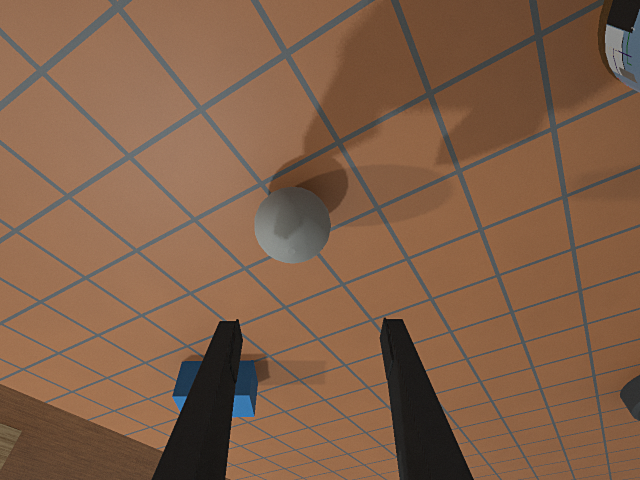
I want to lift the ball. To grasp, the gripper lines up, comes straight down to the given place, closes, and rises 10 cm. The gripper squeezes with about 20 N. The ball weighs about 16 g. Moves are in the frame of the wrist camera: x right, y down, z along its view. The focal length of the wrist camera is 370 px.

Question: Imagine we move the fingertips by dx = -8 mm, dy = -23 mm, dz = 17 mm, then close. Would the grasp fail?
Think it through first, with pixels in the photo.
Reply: Open fingertips: [231, 267] and [357, 265]
Their height above the table: 48 mm
Way in: clear.
Between the pads: nothing. They close 10 mm short of it.
Answer: Yes.

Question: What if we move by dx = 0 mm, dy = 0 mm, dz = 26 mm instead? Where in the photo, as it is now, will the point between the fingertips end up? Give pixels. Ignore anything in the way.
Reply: [312, 314]

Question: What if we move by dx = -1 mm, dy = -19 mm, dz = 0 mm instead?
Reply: [309, 278]

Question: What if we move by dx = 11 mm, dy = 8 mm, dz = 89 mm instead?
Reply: [332, 307]

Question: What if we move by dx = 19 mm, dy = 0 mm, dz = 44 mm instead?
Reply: [351, 307]

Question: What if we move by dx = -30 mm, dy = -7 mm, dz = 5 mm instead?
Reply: [237, 309]

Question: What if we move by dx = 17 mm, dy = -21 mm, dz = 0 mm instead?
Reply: [355, 273]

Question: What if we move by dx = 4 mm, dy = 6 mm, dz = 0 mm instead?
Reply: [321, 345]

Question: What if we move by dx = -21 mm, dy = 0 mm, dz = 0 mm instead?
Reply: [256, 328]
